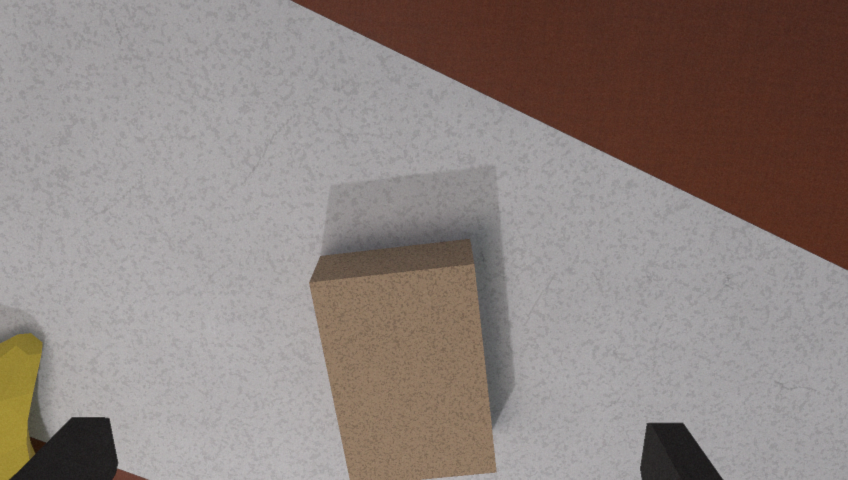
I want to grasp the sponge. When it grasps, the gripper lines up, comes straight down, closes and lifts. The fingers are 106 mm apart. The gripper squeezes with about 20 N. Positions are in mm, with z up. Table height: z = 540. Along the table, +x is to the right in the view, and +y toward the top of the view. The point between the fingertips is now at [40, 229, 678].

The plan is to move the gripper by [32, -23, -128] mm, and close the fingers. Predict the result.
A finger hits the sponge on the way in.

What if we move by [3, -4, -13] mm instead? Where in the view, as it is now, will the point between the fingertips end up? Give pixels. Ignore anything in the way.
[398, 418]

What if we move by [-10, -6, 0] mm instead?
[329, 467]

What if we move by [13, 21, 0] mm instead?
[442, 351]

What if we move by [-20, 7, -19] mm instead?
[296, 363]
